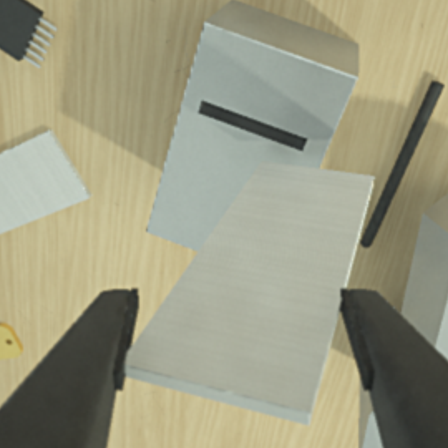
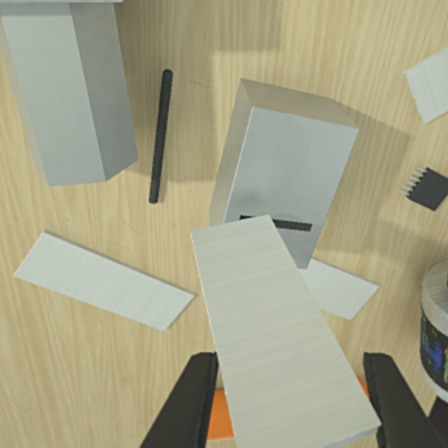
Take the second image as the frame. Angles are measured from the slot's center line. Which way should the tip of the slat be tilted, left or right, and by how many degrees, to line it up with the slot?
Right, 7 degrees
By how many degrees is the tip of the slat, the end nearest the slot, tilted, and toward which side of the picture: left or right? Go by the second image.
7° to the left
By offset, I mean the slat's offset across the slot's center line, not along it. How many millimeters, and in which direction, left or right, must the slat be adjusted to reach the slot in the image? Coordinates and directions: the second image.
19.5 mm, right
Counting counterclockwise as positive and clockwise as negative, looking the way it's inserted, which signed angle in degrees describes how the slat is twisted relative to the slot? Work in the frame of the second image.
17°
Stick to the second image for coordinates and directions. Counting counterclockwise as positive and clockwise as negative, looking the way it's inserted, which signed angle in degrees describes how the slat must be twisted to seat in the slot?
-17°
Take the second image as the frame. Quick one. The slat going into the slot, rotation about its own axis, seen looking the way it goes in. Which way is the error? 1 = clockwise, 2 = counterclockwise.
2
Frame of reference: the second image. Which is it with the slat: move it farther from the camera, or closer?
Move it farther from the camera, 12.5 mm.
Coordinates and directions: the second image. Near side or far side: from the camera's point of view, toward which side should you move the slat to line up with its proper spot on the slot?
Far side
